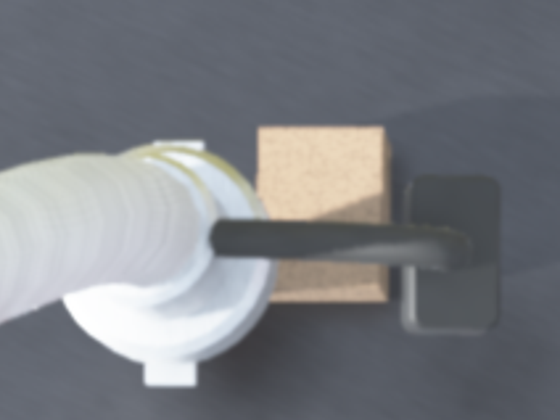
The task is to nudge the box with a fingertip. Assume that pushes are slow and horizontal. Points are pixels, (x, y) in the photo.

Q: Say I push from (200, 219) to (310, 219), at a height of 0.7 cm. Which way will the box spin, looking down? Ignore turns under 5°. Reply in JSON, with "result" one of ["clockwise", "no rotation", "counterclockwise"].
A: {"result": "no rotation"}
